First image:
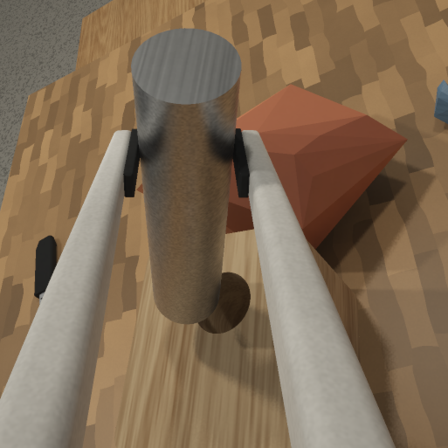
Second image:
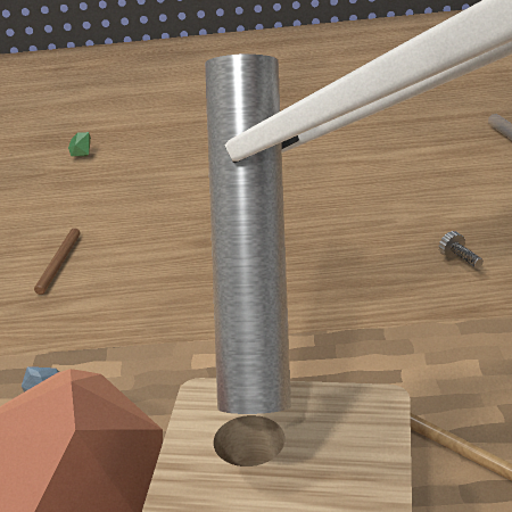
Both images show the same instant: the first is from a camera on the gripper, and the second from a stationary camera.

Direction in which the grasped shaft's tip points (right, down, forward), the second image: [0.04, 1.00, -0.01]
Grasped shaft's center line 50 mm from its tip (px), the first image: (186, 214)
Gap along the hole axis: 17.7 mm
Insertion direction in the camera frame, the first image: [0.56, 0.57, 0.60]
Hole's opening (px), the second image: (249, 440)
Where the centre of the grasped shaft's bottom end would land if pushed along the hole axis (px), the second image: (258, 448)
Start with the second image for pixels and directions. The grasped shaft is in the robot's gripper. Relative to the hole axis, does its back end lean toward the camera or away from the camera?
Away
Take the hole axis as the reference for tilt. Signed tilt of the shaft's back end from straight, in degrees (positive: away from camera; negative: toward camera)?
+32°
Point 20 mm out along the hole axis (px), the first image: (193, 279)
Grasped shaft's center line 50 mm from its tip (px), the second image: (248, 247)
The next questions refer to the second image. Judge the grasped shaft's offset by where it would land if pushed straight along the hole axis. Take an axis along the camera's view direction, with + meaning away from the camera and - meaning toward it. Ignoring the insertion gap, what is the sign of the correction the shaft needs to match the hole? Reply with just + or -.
+
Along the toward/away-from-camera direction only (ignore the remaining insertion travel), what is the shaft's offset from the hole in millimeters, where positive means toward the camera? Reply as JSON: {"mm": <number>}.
{"mm": 4.3}
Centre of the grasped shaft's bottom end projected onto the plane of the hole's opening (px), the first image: (212, 312)
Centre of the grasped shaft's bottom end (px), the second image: (254, 407)
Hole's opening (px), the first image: (221, 302)
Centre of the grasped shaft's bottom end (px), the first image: (186, 292)
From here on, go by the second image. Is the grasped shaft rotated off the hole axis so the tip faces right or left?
Left
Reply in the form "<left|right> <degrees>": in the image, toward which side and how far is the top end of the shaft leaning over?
right 4
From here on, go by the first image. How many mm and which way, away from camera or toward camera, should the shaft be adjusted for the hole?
0.9 mm toward the camera.
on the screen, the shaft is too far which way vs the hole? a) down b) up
a
